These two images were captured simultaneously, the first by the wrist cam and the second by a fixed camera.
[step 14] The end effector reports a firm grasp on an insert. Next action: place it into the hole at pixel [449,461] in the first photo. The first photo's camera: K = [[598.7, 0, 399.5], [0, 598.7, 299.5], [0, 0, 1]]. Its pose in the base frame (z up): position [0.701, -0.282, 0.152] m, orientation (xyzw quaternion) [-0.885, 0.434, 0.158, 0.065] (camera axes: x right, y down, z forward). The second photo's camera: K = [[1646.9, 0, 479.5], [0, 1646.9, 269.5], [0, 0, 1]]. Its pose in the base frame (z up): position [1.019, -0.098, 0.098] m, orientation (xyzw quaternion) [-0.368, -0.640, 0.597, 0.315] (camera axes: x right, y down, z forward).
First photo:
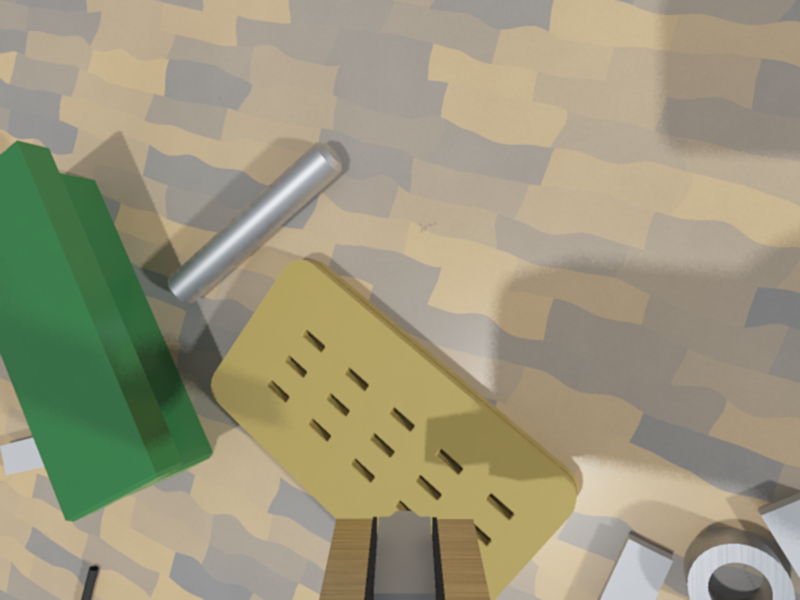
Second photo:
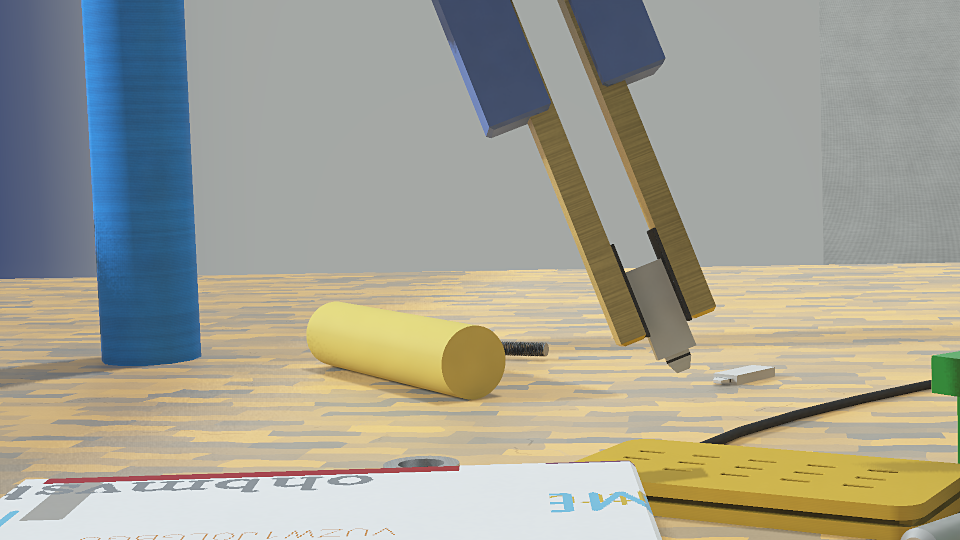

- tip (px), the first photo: [404, 512]
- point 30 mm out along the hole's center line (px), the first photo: [411, 502]
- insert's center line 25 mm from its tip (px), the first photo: [404, 587]
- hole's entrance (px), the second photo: [677, 469]
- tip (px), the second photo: [683, 370]
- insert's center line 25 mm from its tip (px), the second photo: [647, 280]
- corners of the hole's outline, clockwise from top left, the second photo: [662, 469], [665, 467], [692, 469], [688, 471]
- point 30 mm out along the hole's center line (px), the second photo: [674, 353]
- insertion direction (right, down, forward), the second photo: [0.04, 1.00, 0.09]
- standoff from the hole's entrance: 24.7 mm
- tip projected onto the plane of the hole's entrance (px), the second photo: [685, 465]
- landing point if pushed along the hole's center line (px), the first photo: [436, 477]
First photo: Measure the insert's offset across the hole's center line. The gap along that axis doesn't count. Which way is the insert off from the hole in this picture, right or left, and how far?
Left, 3.2 mm
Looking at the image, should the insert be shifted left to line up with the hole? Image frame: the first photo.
No
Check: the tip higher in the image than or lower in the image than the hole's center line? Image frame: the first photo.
lower
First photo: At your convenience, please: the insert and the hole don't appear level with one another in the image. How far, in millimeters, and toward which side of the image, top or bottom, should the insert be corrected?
Toward the top, 4.3 mm
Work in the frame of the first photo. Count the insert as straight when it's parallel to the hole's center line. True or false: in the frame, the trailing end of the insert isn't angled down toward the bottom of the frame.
False
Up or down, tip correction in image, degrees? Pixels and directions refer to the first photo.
Down 8°
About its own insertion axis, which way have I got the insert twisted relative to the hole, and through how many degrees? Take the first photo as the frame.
Counterclockwise, through 36 degrees.
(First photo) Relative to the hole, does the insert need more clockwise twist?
Yes.
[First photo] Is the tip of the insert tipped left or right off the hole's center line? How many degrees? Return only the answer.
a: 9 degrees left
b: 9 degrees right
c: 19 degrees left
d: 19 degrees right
c
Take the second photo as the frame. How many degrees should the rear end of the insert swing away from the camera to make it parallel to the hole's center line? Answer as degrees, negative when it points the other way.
-5
